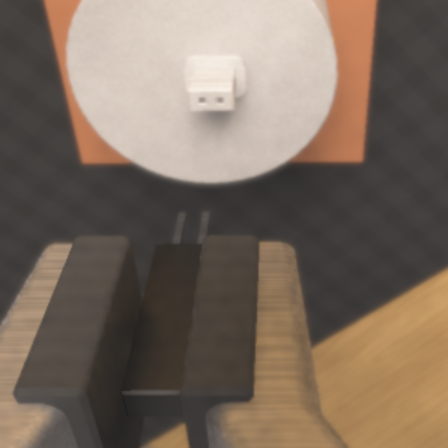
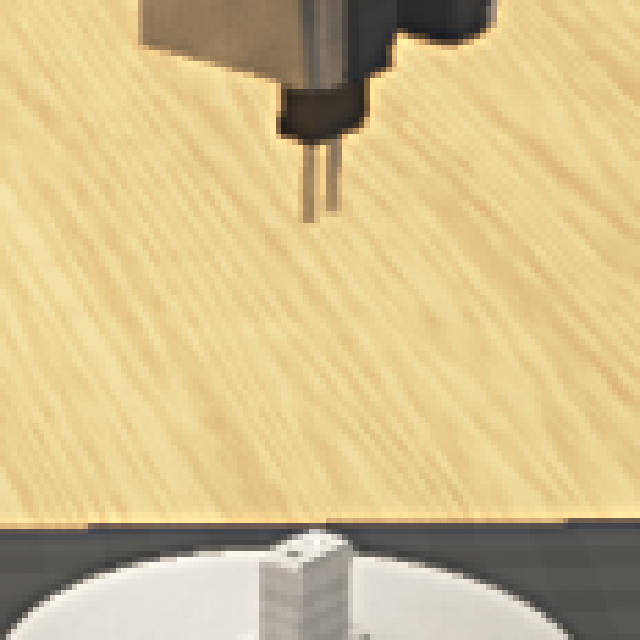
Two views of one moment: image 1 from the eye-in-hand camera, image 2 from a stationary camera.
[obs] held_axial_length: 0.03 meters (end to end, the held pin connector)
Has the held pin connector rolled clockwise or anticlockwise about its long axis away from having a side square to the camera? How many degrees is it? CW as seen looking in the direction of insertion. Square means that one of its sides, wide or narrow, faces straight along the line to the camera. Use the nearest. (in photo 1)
anticlockwise, 12 deg
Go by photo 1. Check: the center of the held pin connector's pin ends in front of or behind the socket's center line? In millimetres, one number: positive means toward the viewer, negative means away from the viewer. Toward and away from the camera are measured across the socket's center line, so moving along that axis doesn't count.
0
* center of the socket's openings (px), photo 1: (210, 101)
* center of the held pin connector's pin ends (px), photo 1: (194, 214)
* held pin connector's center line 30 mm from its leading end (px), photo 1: (161, 403)
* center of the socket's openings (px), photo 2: (306, 547)
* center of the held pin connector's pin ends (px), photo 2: (320, 217)
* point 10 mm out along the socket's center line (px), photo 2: (309, 450)
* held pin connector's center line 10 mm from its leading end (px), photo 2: (323, 114)
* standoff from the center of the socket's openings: 33 mm
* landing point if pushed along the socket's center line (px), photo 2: (310, 545)
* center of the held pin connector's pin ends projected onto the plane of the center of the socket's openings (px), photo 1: (214, 101)
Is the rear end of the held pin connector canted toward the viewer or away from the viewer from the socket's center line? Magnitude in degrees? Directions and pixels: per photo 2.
0 deg
